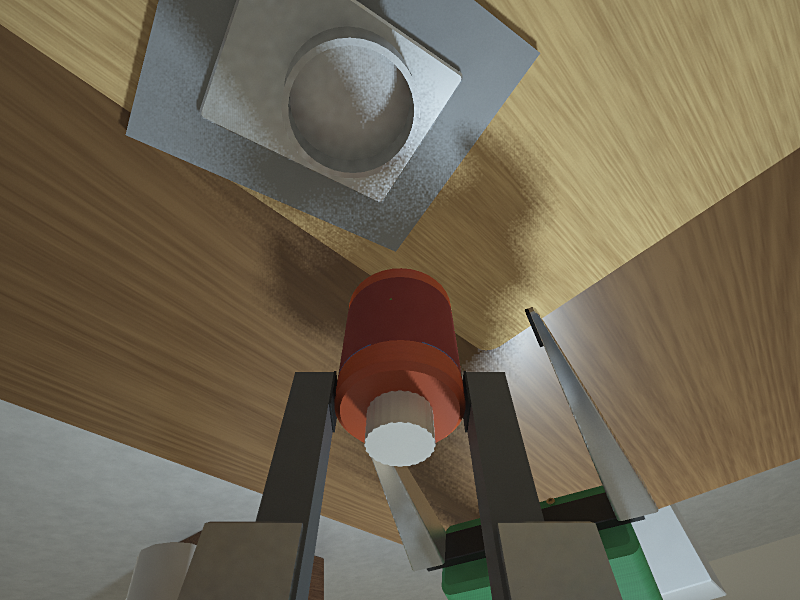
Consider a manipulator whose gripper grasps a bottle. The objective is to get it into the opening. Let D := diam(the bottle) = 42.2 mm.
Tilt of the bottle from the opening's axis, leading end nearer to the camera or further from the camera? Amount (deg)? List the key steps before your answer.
If it were straight, the bottle would be seen about 45° from end-on
It's seen about 37° from end-on
Its tail end leans 45 - 37 = 8° nearer to the camera, so its leading end points further from the camera
Final answer: 8° further
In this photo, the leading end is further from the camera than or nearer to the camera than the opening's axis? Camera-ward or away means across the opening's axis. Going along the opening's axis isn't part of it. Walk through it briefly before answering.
Leading end at [399, 308], opening at [352, 115]
Gap along the axis ≈ 42.5 mm
Pushed straight in, it lands at [388, 248]
Its miss has a component of 135.7 px further from the camera
Scale that way ≈ 2.06 px/mm
Offset = 135.7 / 2.06 = 65.9 mm
Final answer: Further
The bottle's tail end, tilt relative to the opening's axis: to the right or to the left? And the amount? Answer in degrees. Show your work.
Leading end at [399, 308]
50 mm back along its center line: [399, 399]
If it were straight, that would be at [419, 410]
The difference has a component of 16.9 px to the left
At about 3.0 px/mm, that's 16.9 / 3.0 = 5.6 mm
Its tail end leans asin(5.6 / 50) = 6° that way, so its leading end points to the right
Final answer: 6° left
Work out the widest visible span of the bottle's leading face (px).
91
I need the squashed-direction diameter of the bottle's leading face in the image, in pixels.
73
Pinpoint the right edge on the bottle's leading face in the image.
[445, 304]
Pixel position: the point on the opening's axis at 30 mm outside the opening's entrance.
[357, 148]
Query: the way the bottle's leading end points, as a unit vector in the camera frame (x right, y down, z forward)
[0.00, -0.58, 0.81]
